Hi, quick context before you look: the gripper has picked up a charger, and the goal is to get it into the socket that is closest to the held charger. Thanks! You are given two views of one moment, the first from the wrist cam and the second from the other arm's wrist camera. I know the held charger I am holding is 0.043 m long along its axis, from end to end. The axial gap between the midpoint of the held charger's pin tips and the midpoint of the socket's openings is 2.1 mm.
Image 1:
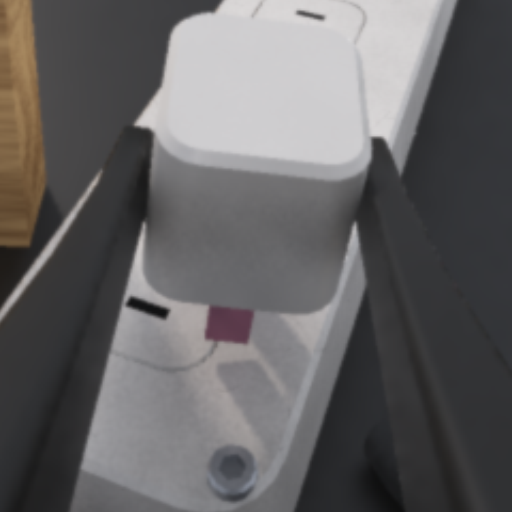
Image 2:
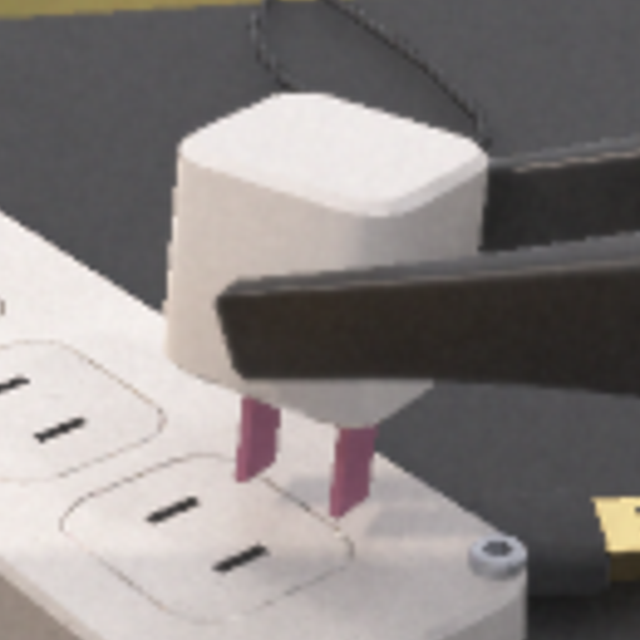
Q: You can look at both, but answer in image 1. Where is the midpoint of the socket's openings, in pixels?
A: (165, 275)

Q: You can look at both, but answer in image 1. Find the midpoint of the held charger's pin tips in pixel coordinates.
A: (228, 301)

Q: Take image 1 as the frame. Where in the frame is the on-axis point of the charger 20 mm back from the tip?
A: (245, 206)

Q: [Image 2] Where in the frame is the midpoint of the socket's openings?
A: (206, 534)

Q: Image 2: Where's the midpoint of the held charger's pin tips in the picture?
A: (301, 491)

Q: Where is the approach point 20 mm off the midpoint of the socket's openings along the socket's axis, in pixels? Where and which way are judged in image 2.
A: (206, 377)

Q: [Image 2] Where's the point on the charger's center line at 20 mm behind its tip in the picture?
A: (317, 331)

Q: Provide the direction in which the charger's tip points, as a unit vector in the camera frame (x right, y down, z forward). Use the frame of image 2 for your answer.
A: [-0.12, 0.96, 0.25]

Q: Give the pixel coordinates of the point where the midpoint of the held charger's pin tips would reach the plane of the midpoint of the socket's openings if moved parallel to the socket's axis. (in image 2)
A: (300, 507)

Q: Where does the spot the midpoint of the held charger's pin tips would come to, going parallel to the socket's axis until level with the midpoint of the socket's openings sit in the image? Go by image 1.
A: (228, 310)

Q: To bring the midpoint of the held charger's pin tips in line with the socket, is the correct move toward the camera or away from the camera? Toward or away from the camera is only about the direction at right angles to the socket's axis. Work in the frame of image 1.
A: Away

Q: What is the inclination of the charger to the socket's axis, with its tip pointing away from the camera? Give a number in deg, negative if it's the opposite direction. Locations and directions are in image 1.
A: +2

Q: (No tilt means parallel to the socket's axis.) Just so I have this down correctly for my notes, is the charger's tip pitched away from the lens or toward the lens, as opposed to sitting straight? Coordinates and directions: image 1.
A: Away

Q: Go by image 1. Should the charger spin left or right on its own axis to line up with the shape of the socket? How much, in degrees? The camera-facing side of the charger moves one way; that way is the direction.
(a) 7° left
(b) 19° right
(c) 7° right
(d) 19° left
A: d

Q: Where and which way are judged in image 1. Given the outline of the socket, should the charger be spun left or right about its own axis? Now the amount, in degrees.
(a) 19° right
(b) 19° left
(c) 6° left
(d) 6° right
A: b

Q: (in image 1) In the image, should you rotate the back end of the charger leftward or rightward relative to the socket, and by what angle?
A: Leftward, 5°

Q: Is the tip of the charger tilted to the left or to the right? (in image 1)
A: The tip is tilted to the left.

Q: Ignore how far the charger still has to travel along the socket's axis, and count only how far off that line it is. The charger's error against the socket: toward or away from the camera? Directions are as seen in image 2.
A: Away

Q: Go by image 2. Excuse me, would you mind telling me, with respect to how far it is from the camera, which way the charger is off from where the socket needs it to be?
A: Too far from the camera
